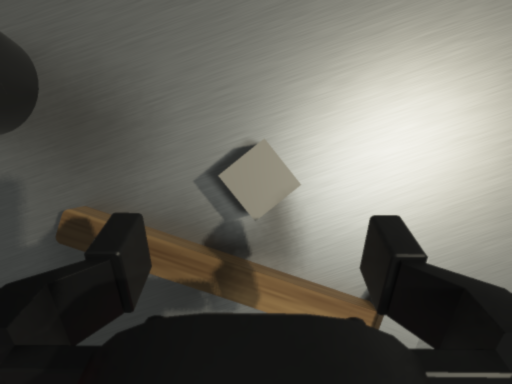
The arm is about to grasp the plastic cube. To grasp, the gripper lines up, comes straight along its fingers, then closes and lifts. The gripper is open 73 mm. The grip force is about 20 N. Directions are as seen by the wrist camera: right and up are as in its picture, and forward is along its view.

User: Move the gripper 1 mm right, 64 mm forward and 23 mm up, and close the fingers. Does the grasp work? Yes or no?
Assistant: Yes

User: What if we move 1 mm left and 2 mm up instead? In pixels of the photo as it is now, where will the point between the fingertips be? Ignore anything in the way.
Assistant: [251, 236]

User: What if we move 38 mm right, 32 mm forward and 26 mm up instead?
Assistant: [343, 171]

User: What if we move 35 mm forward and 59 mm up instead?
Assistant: [255, 97]

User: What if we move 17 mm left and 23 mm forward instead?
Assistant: [213, 233]
